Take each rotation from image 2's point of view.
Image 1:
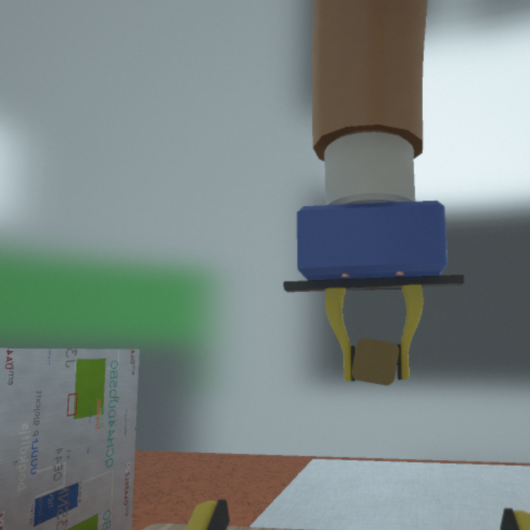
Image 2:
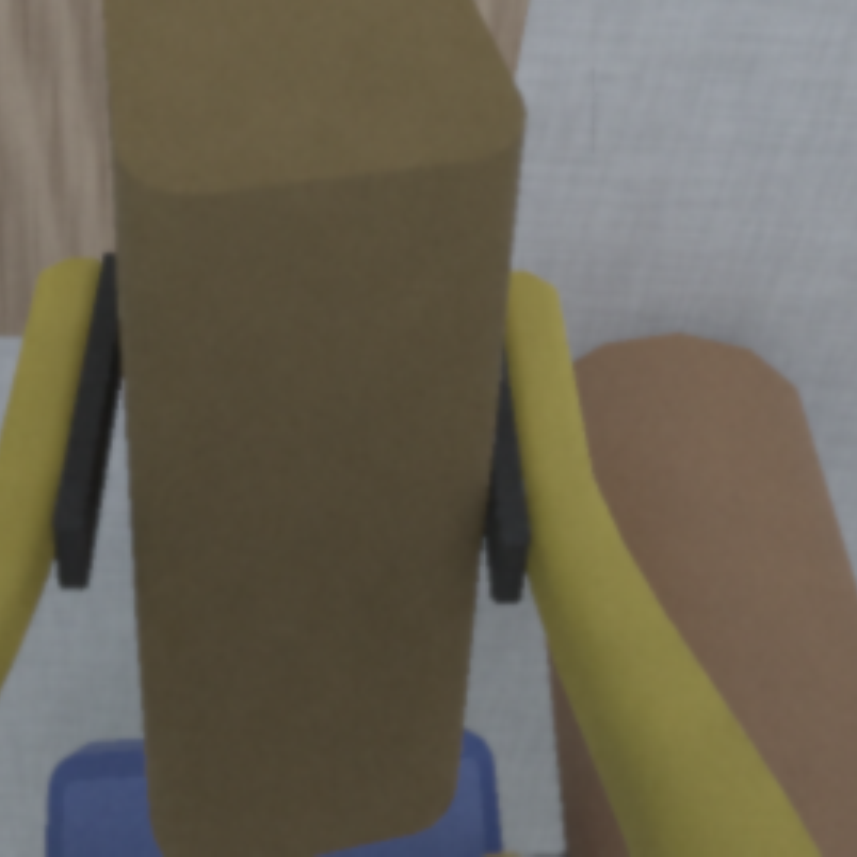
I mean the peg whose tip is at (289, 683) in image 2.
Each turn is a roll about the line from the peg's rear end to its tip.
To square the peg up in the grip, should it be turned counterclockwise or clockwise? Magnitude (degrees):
Clockwise, 12 deg
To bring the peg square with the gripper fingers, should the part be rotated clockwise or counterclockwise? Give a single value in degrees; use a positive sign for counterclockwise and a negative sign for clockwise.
-12
